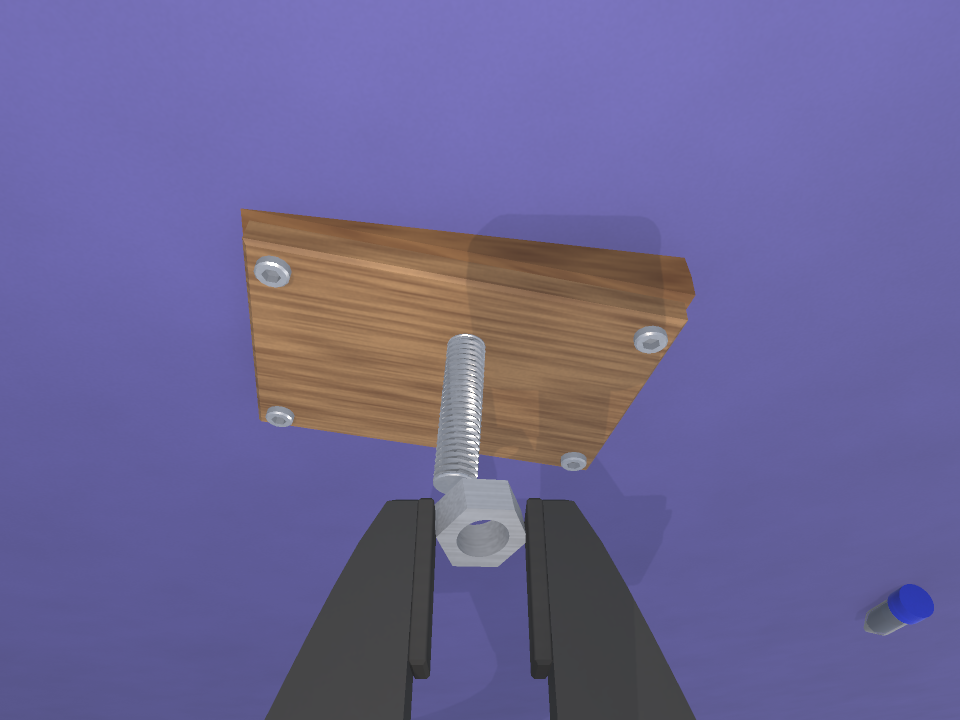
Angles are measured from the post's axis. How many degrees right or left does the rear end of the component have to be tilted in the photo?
10° left.

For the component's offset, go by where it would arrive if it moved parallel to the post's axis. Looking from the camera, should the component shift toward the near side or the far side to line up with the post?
Far side

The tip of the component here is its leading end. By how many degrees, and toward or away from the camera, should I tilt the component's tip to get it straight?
18 degrees, toward the camera.

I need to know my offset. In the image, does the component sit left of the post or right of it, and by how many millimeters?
Right of it, 4.0 mm

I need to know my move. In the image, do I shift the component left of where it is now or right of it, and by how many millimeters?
Left of it, 4.0 mm
